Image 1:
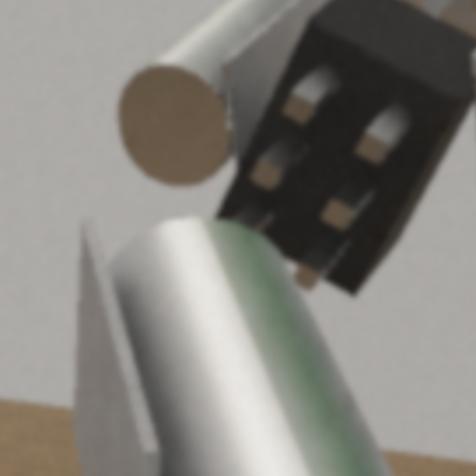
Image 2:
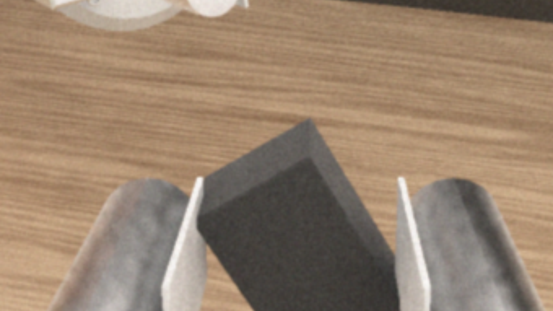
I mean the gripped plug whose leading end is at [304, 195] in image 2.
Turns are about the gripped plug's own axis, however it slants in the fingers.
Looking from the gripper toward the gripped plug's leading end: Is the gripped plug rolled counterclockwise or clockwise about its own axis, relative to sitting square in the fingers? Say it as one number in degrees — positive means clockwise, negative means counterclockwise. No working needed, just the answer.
-31
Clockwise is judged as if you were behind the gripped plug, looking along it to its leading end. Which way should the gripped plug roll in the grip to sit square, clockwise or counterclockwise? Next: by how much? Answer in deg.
Clockwise, 31°
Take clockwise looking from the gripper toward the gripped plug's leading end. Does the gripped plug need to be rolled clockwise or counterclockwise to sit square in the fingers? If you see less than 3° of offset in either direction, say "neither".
Clockwise
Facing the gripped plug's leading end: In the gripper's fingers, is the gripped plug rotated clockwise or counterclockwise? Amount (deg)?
Clockwise, 31°
